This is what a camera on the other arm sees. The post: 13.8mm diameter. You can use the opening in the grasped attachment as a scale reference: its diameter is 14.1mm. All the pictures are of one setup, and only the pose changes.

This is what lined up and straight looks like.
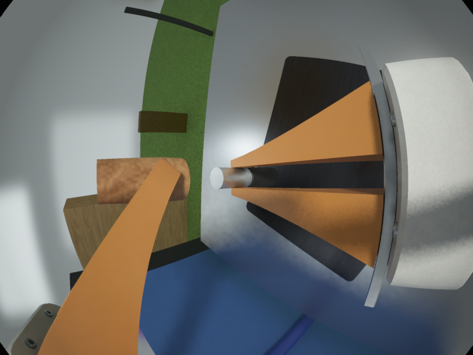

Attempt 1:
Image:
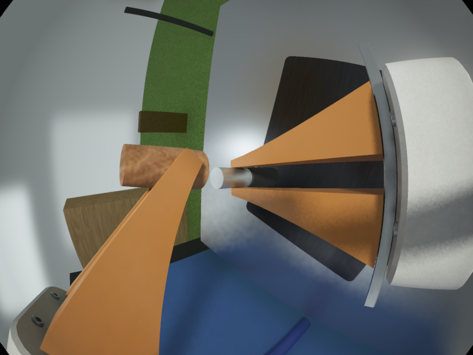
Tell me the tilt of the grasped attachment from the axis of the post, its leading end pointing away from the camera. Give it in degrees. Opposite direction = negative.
0
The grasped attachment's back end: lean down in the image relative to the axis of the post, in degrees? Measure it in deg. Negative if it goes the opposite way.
-3
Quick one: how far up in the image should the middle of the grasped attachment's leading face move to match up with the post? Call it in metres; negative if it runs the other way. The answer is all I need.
-0.005
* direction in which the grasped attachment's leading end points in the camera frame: [0.71, 0.03, 0.70]
